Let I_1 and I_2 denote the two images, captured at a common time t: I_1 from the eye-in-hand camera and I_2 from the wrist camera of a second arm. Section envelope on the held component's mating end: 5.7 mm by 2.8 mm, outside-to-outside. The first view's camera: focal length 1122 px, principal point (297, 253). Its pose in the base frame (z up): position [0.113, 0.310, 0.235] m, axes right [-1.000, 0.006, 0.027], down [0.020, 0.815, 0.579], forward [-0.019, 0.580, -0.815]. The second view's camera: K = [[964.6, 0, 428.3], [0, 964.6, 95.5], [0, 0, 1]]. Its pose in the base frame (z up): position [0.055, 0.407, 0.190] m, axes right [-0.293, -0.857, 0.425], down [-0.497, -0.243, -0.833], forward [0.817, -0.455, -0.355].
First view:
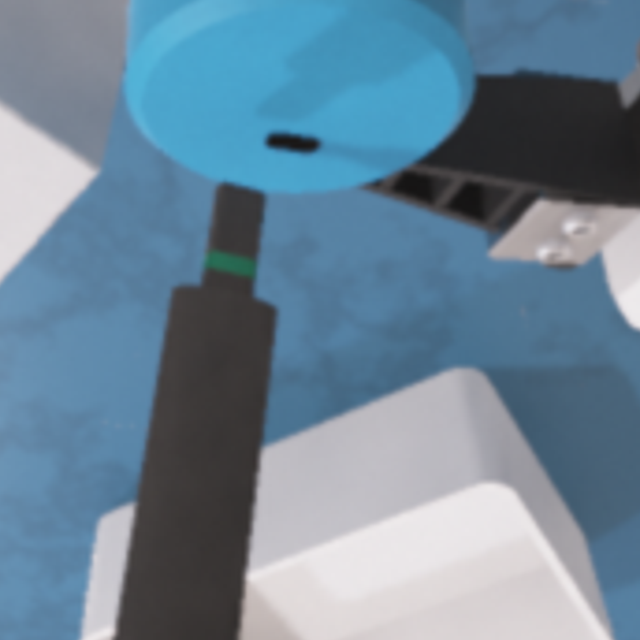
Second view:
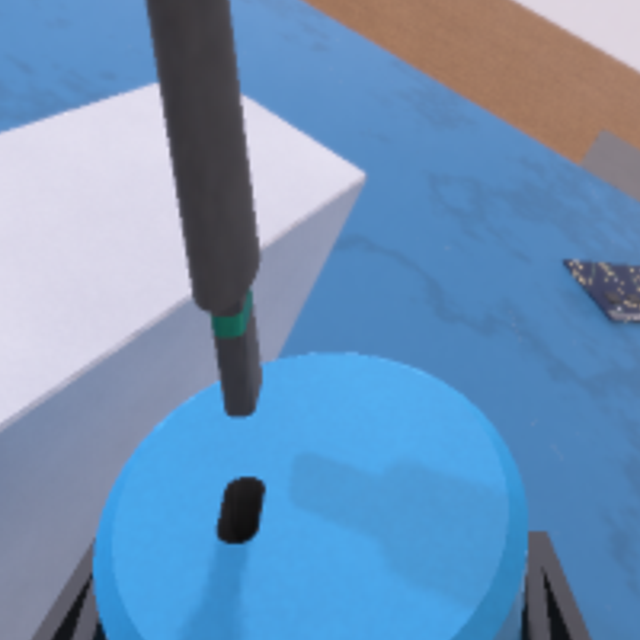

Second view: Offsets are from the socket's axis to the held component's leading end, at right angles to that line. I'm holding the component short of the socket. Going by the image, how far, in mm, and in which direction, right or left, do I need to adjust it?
2 mm, left
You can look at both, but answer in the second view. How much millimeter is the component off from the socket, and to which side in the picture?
2 mm to the right
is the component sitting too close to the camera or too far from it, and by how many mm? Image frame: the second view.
too far from the camera, 6 mm
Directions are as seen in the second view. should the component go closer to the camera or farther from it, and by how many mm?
closer to the camera, 6 mm
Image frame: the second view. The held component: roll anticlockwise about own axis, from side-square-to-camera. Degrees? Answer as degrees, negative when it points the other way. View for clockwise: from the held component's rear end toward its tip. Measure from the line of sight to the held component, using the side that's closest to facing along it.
-15.5
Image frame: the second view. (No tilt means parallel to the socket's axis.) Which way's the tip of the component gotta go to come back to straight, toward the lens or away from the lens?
Away
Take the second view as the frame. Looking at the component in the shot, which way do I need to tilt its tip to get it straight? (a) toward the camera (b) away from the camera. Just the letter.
b
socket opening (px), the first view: (292, 143)
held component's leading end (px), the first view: (241, 191)
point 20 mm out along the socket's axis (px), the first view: (297, 300)
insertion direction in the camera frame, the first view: [-0.03, -0.88, 0.47]
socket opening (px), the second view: (241, 509)
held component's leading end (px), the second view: (244, 395)
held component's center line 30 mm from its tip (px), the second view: (201, 90)
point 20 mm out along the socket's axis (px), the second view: (215, 346)
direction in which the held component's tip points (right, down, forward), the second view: [0.03, 0.91, 0.41]
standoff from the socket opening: 7 mm
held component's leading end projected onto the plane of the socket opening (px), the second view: (252, 450)
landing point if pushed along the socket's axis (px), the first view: (240, 134)
